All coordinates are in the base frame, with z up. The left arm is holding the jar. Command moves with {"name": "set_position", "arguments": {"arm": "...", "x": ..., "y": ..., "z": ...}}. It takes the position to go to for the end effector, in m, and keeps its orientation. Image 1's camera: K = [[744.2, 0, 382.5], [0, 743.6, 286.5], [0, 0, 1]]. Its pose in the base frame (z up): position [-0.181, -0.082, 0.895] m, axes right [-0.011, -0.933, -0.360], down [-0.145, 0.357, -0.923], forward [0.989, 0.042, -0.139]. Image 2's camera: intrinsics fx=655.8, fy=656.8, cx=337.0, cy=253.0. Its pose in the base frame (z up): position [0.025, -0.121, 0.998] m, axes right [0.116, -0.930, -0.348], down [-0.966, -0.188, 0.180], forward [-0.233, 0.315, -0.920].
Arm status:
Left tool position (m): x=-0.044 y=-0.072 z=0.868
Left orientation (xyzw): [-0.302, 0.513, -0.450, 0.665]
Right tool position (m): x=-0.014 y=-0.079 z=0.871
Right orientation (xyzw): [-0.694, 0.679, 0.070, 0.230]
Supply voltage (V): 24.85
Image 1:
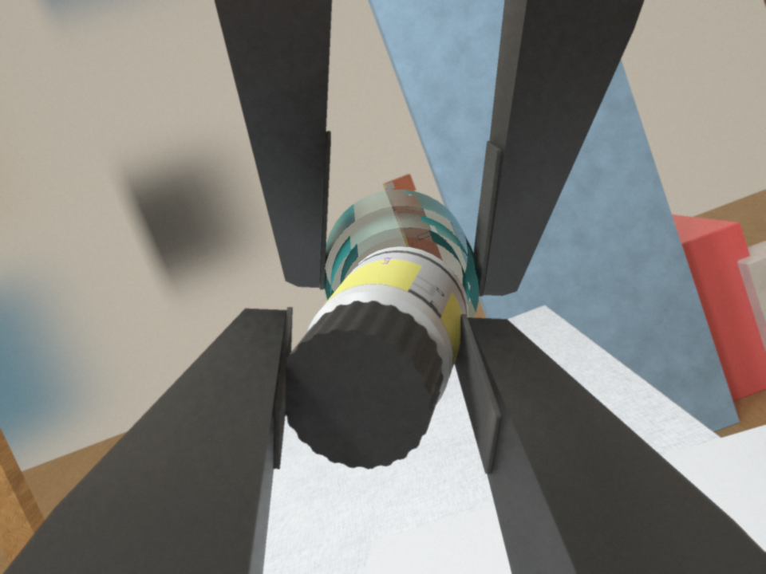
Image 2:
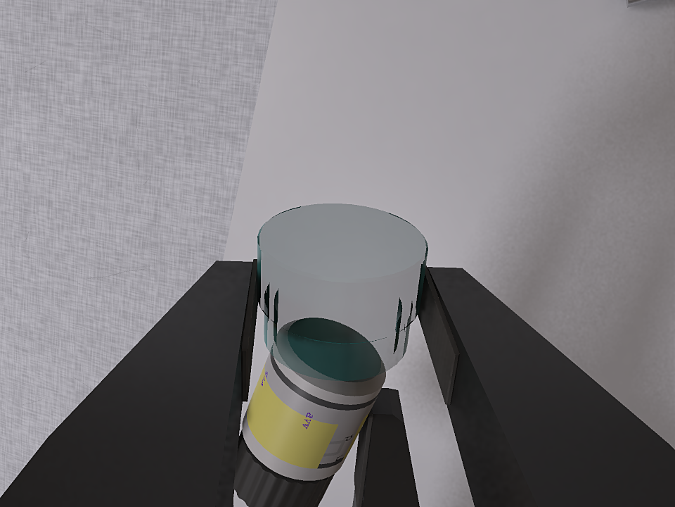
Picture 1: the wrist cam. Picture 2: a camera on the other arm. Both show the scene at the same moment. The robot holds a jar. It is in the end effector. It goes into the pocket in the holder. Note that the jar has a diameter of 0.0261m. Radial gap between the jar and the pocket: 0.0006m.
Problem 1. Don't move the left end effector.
{"name": "set_position", "arguments": {"arm": "left", "x": -0.044, "y": -0.072, "z": 0.868}}
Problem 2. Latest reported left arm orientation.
[-0.302, 0.513, -0.450, 0.665]
